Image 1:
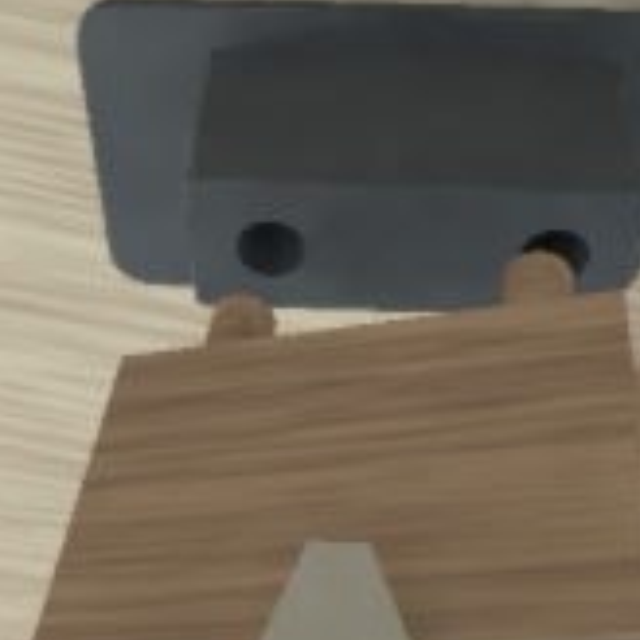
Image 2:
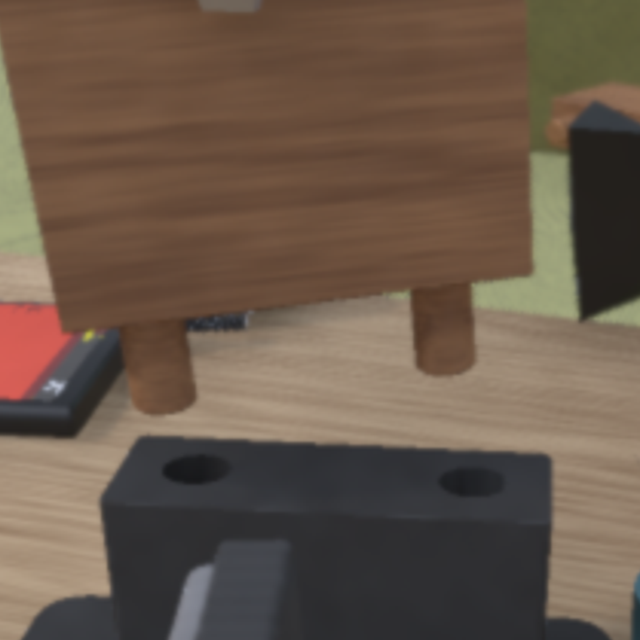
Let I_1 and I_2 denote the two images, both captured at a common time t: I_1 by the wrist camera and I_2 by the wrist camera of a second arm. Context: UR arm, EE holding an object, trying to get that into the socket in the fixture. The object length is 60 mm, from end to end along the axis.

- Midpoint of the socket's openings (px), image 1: (412, 253)
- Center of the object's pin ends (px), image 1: (386, 296)
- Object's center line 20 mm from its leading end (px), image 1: (373, 407)
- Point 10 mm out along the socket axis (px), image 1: (413, 301)
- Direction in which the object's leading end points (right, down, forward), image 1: [0.11, -0.75, 0.65]
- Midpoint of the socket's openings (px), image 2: (334, 475)
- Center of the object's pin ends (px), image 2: (308, 385)
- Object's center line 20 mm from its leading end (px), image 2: (291, 244)
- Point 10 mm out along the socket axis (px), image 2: (333, 410)
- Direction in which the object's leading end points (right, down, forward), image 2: [0.05, 0.86, 0.51]
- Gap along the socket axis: 12 mm
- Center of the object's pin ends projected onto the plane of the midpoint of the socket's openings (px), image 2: (311, 465)
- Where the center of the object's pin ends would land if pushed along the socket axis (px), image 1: (386, 236)
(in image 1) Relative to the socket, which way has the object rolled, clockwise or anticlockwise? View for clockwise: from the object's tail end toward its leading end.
Anticlockwise
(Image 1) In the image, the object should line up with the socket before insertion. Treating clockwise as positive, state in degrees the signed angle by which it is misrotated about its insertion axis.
-17°
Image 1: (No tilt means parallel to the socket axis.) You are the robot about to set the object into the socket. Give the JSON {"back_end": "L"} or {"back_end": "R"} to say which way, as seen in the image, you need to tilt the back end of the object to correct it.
{"back_end": "R"}
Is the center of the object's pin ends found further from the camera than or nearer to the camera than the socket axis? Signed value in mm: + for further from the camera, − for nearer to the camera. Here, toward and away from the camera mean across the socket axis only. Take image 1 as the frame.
-3
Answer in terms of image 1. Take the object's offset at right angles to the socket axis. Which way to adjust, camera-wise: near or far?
Far.
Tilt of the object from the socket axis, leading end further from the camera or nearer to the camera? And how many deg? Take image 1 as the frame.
0 degrees
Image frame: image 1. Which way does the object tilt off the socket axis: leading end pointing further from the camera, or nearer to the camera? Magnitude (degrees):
0 degrees
